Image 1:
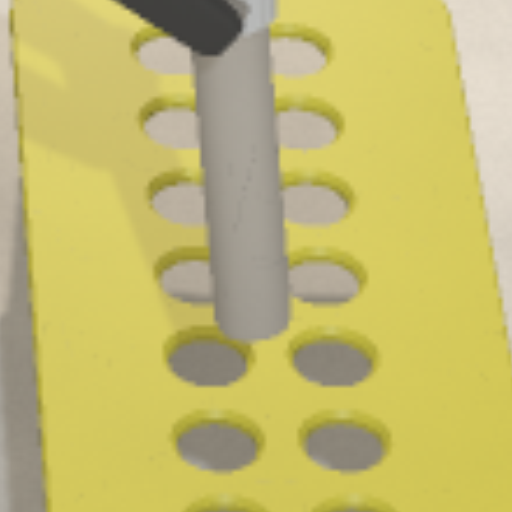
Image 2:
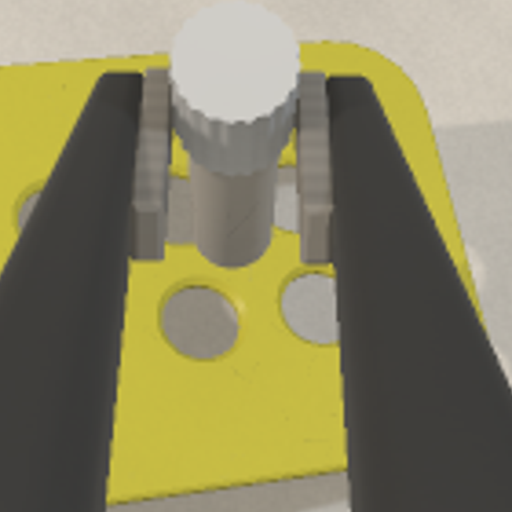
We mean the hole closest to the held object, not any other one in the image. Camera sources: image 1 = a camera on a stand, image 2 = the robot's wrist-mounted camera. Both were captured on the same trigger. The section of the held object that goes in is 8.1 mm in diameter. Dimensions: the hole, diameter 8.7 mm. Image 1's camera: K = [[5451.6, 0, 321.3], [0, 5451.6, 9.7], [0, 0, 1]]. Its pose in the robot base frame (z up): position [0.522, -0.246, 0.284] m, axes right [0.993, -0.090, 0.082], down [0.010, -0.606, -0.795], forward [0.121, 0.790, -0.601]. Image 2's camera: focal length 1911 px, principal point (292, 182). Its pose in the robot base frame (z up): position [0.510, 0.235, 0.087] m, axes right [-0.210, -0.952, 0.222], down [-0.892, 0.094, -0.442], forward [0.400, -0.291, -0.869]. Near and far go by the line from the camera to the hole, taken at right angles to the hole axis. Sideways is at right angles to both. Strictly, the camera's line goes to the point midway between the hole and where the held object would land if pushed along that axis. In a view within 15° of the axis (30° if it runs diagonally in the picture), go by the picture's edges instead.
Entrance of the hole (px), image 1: (217, 440)
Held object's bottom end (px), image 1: (254, 324)
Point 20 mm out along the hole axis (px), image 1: (231, 296)
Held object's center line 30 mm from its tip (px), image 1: (232, 67)
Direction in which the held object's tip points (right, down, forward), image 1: [0.07, 0.90, 0.42]
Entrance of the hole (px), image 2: (202, 318)
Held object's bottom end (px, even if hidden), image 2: (232, 232)
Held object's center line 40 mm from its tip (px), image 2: (234, 101)
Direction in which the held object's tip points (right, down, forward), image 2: [-0.03, 0.29, 0.96]
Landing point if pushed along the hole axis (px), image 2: (202, 296)
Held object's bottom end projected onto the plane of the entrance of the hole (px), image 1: (242, 443)

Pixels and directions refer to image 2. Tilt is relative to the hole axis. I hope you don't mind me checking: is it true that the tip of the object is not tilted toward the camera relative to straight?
Yes

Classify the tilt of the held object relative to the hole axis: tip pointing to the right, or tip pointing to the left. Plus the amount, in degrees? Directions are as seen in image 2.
Right, 6 degrees

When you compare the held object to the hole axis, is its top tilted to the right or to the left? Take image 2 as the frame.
Left

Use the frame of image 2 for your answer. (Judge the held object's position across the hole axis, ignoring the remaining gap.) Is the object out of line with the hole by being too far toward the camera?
No

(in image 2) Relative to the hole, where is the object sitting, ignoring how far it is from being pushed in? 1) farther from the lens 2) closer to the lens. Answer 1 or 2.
1

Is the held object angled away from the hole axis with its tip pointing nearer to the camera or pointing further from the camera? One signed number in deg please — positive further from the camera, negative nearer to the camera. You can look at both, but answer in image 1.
-12

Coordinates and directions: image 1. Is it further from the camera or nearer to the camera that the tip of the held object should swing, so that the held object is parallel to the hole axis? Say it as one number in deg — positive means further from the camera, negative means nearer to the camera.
12
